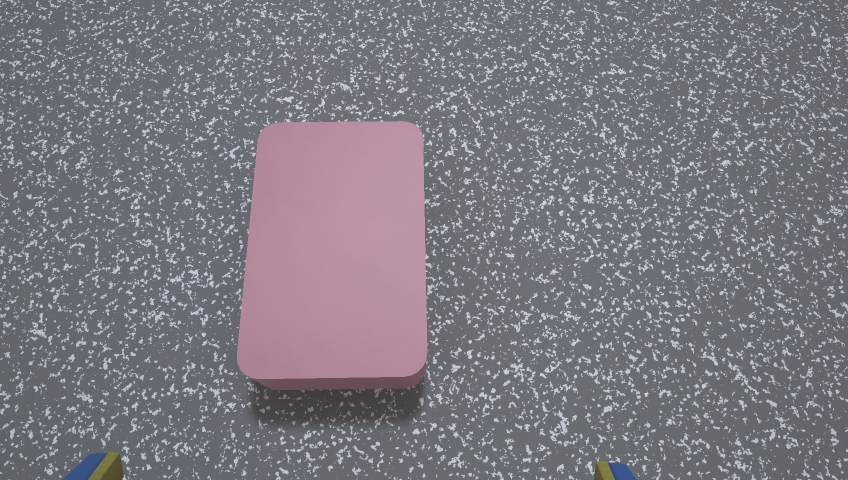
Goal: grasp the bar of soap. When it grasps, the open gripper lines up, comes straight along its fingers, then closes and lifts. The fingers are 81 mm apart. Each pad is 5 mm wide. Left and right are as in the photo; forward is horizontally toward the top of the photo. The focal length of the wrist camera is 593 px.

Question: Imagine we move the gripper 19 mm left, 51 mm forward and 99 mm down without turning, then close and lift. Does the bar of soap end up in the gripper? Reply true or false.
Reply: true
